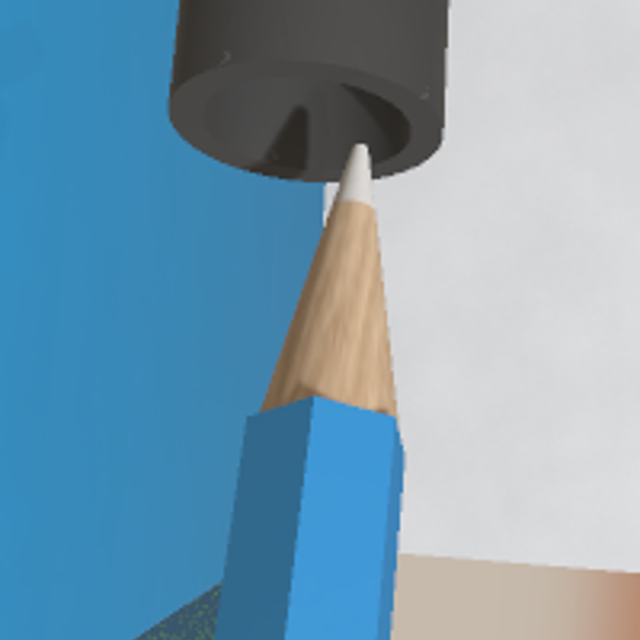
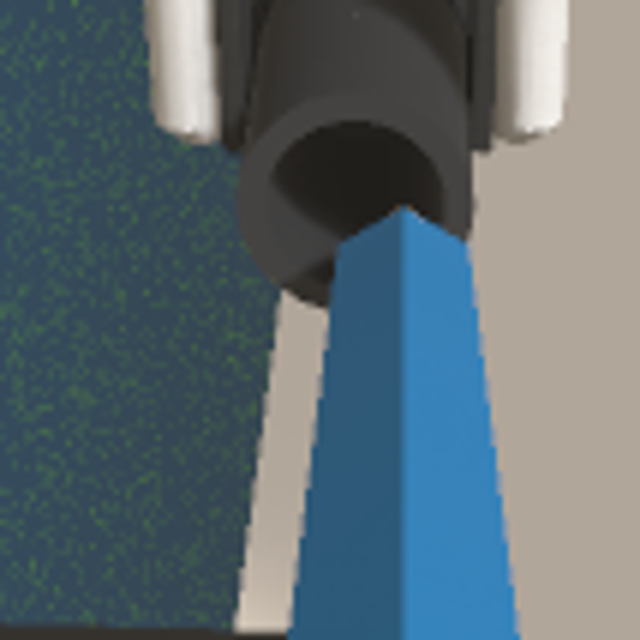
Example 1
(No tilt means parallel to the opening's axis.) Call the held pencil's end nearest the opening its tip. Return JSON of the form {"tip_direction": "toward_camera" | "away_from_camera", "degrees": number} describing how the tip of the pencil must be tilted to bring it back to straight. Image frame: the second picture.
{"tip_direction": "toward_camera", "degrees": 13}
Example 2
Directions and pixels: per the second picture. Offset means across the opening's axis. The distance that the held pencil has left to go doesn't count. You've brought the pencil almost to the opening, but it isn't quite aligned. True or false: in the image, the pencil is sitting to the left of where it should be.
False
